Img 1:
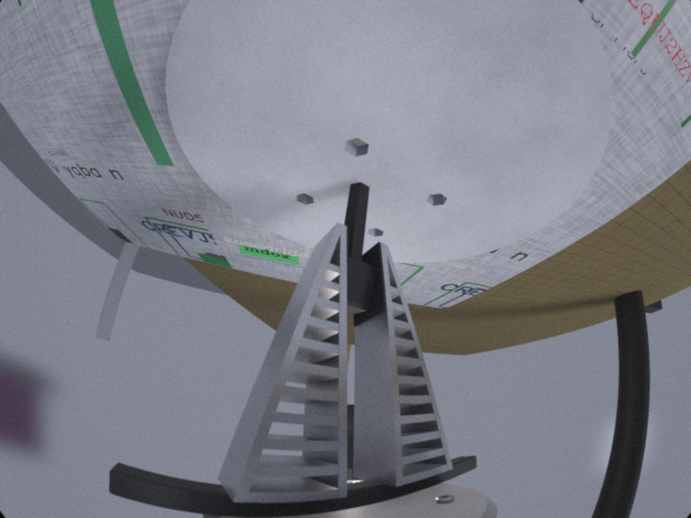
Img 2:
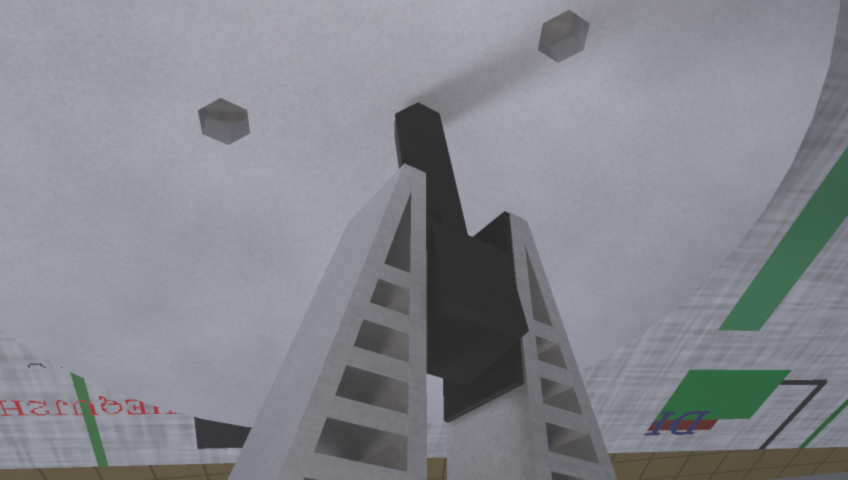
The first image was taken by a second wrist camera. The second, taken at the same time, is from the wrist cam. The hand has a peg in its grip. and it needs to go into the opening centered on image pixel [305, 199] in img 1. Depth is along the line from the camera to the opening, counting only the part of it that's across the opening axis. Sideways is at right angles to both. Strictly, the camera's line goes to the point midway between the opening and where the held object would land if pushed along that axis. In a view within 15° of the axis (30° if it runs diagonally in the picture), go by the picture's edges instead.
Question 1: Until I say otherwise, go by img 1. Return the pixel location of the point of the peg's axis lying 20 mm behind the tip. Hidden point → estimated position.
(354, 225)

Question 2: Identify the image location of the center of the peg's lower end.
(359, 187)

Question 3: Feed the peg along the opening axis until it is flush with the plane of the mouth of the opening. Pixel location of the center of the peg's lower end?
(359, 185)

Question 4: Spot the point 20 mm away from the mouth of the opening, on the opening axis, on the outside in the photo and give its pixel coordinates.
(295, 233)

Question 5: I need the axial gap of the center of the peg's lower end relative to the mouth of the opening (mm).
1.3

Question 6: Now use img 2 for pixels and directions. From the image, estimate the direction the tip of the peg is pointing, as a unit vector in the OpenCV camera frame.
[-0.11, -0.69, 0.71]

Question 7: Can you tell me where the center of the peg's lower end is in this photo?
(416, 122)

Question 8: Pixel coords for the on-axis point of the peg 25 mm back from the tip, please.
(431, 207)

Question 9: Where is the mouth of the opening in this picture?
(563, 37)

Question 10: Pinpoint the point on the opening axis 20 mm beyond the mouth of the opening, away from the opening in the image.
(599, 91)

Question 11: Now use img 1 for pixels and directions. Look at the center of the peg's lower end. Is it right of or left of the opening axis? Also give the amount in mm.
23.9 mm right

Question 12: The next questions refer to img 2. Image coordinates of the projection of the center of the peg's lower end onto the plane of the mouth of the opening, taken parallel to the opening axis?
(415, 119)

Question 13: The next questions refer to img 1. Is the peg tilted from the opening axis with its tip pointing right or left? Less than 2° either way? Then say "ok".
ok

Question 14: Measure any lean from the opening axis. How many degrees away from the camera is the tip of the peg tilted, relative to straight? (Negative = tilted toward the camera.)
2°

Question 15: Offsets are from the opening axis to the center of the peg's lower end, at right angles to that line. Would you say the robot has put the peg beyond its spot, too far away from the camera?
No

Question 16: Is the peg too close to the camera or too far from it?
Too close
